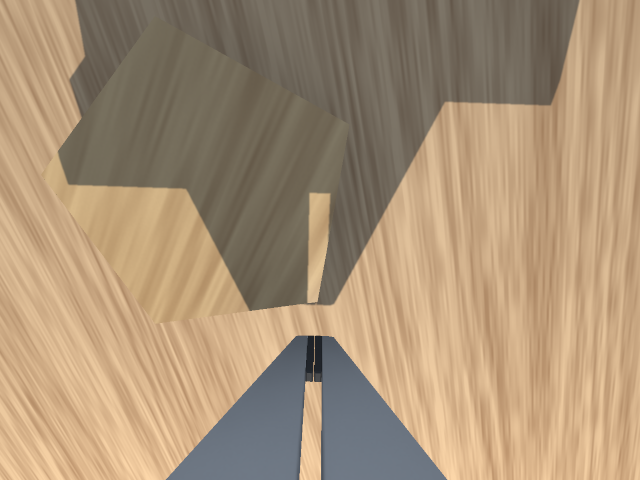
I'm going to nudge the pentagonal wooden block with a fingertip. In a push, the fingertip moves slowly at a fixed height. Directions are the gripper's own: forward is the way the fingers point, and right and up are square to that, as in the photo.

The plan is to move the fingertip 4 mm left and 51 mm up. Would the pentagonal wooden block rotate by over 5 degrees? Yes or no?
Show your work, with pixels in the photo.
The push goes from (314, 339) to (307, 203).
In the photo, it goes mostly up.
The center of mass is at (217, 194).
The push's line passes right of the center of mass.
Pushing up, right of the center of mass, turns it counterclockwise.
Answer: Yes

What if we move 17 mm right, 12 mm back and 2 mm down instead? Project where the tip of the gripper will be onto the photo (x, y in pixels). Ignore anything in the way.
(363, 368)

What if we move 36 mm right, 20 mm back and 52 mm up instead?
(456, 219)

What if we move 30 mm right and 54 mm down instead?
(381, 451)

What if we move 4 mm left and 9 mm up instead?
(303, 318)
